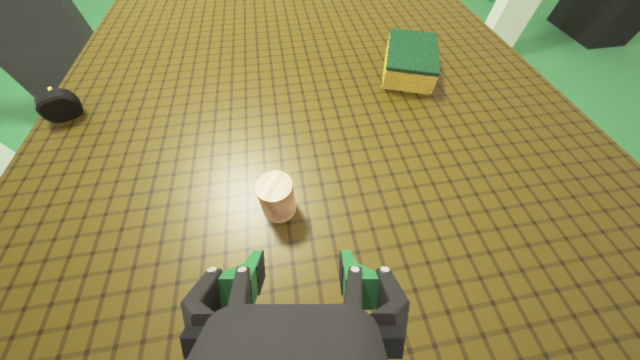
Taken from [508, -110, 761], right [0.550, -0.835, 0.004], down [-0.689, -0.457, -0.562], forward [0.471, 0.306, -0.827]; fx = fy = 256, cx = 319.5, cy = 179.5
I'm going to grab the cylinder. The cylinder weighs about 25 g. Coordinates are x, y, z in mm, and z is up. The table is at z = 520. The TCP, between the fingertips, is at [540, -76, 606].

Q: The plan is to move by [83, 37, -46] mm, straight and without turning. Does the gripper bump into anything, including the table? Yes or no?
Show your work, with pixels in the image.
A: Path of the gripper's tip: [302, 263] to [323, 182]
Height above the table: 86 mm to 40 mm
After 88 mm, a finger hits the cylinder at [290, 192].
Answer: Yes

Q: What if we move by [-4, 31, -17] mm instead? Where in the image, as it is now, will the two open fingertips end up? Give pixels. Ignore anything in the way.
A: [231, 250] and [296, 250]

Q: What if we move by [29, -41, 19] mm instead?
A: [350, 250] and [432, 250]
